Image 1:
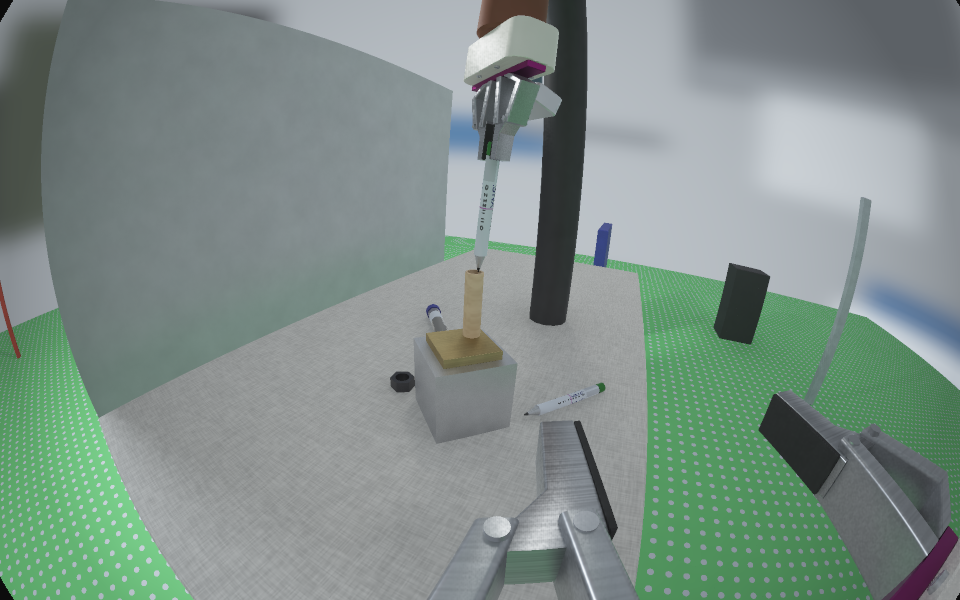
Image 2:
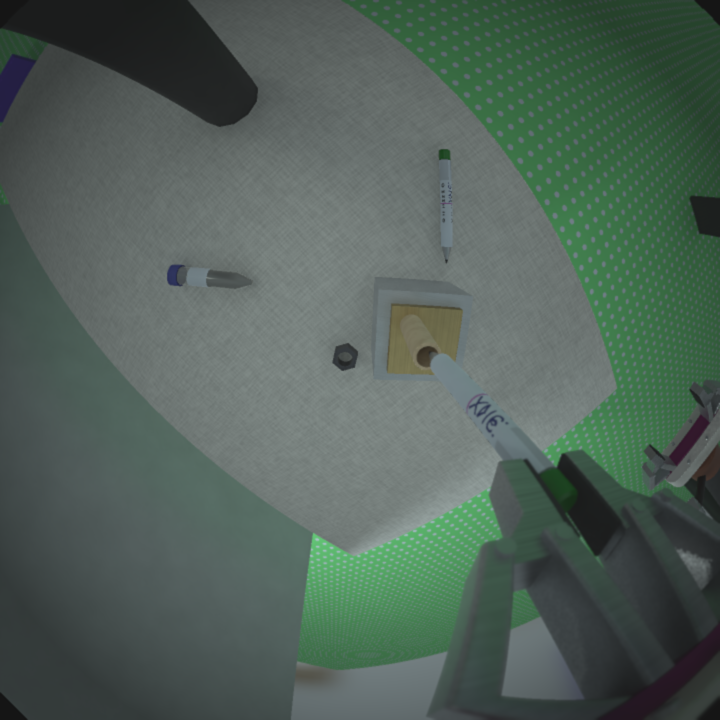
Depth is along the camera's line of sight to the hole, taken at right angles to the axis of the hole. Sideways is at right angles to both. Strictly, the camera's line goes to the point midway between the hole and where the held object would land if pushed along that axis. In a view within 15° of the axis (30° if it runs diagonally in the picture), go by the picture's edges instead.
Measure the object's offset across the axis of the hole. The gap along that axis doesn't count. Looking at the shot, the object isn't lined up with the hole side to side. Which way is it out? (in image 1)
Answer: Right

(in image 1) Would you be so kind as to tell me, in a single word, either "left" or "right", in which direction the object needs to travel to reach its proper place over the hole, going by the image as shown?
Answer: left

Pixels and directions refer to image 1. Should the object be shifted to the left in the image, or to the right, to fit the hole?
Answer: It should be shifted to the left.

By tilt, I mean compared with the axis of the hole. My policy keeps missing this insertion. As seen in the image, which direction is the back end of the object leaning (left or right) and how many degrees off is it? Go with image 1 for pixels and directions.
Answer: Right, 4 degrees

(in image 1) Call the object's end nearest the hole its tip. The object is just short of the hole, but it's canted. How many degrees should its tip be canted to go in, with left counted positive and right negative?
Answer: -4°

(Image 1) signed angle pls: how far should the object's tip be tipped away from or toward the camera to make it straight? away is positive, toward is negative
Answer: -8°
